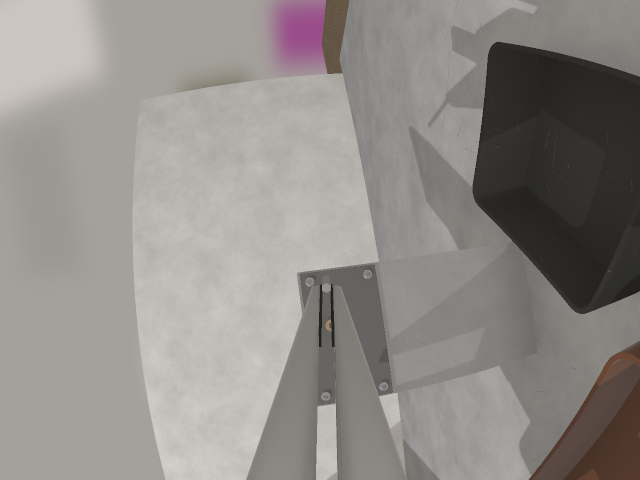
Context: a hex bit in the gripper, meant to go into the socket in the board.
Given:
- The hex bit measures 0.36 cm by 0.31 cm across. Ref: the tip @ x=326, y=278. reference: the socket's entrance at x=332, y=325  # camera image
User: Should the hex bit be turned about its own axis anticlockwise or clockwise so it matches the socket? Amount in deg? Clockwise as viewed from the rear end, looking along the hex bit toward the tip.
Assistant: Can't tell exactly from this view: somewhere between 3 deg clockwise and 35 deg anticlockwise. I'd look again from closer, or from another side.
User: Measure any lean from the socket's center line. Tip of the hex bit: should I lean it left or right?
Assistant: Left.
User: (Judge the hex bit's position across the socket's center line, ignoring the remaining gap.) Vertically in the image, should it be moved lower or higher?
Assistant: Lower
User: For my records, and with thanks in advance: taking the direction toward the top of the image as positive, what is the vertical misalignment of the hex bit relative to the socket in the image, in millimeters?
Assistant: +25.2 mm
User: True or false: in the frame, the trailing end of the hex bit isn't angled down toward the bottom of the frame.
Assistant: False
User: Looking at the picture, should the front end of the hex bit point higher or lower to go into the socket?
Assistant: lower
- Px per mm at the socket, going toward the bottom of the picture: 1.7
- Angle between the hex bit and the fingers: 20 deg
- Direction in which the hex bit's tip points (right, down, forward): [0.02, 0.06, 1.00]
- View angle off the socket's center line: 6 deg
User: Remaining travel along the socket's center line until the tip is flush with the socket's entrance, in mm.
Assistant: Can't tell exactly when looking along the axis: roughly 7 to 28 mm. A look from the side would settle it.
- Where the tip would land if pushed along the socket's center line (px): x=323, y=281
